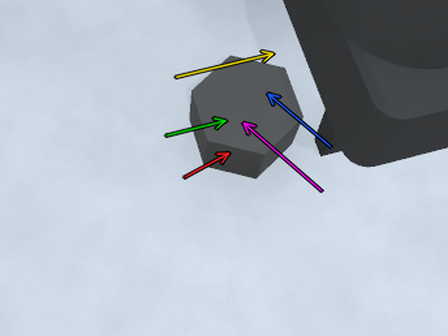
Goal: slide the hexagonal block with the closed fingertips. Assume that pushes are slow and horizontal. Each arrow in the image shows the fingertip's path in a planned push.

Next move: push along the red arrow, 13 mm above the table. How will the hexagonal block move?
It slides, and turns counterclockwise by about 10° (seen from above).
